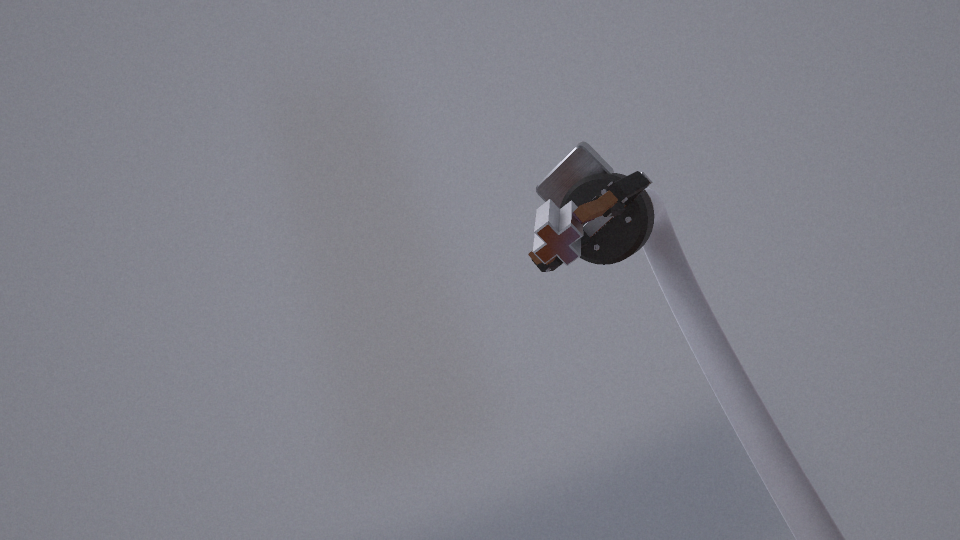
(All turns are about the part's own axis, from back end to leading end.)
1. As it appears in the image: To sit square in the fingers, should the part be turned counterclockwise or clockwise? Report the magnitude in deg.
Counterclockwise, 6 degrees
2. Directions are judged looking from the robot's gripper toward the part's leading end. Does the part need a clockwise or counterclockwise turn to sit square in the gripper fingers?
Clockwise
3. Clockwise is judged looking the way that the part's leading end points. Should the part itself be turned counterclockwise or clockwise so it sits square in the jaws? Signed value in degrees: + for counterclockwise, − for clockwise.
-6
